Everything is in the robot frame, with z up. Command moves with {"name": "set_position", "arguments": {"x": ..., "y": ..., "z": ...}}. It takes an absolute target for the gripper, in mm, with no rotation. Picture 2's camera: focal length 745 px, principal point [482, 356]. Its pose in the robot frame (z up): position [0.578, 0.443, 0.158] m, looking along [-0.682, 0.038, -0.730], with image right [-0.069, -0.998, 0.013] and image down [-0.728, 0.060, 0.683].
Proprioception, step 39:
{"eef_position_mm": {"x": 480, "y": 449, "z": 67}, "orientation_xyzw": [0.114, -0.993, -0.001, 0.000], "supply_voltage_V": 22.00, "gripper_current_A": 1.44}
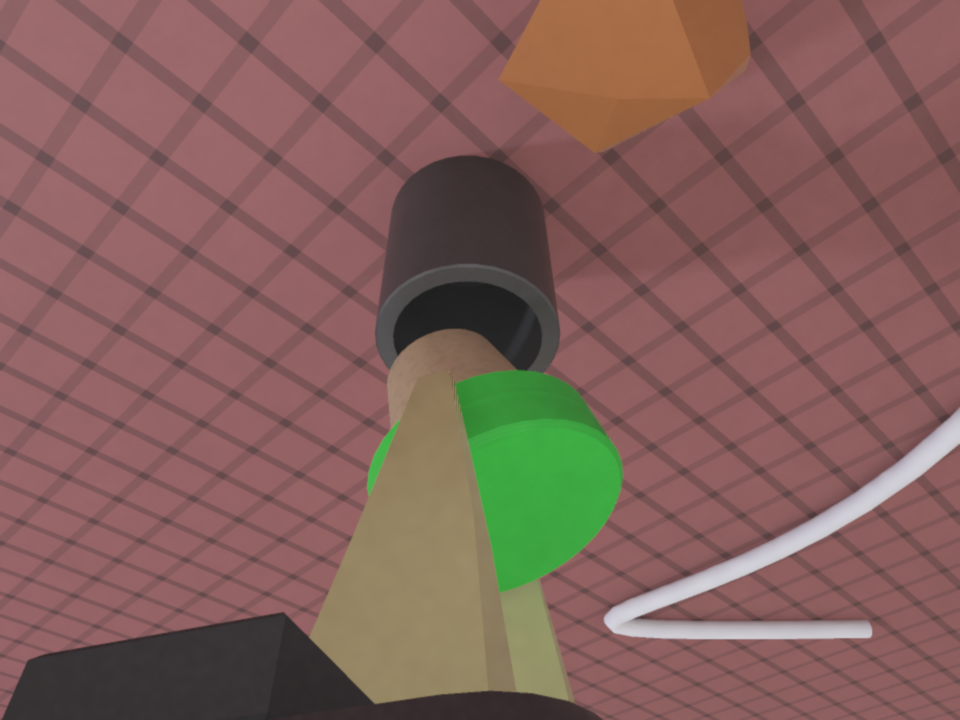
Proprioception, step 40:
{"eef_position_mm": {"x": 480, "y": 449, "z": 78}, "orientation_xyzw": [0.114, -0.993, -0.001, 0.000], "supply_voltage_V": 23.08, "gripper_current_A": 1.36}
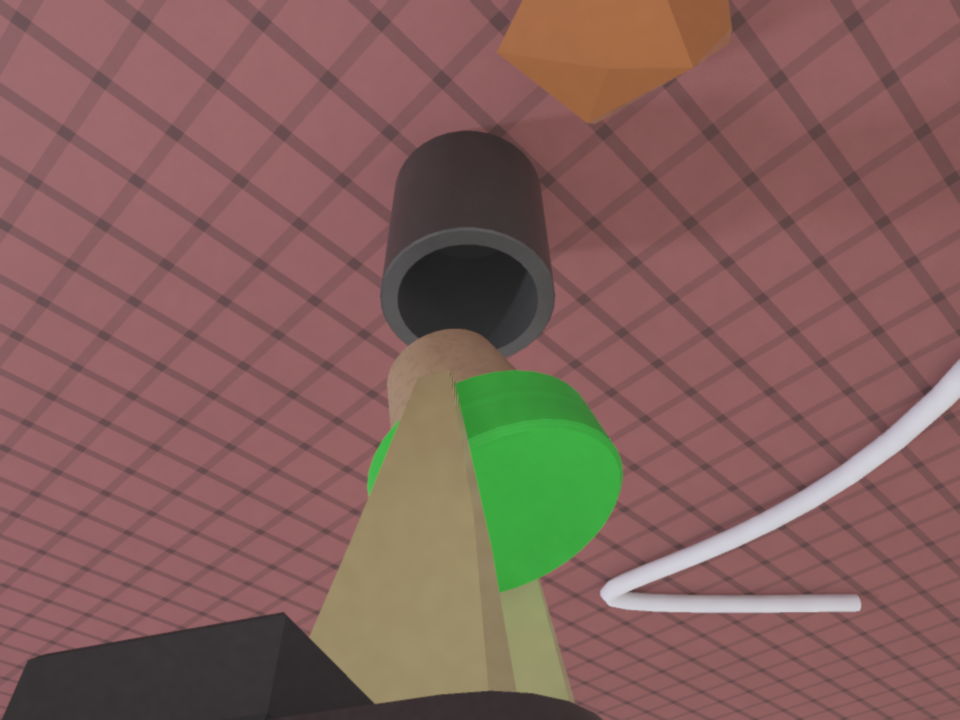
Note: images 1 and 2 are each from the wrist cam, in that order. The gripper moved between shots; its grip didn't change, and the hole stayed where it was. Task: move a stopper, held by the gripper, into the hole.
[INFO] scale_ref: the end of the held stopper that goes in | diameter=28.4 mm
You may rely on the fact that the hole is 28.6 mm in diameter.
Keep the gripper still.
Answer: {"name": "set_position", "arguments": {"x": 480, "y": 449, "z": 78}}
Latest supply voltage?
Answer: 23.08 V
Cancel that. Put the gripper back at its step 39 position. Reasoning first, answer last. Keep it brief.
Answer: Now at {"x": 480, "y": 449, "z": 78}
Move by {"x": 0, "y": 0, "z": -11}
x: 480 + 0 = 480
y: 449 + 0 = 449
z: 78 - 11 = 67
=> {"name": "set_position", "arguments": {"x": 480, "y": 449, "z": 67}}
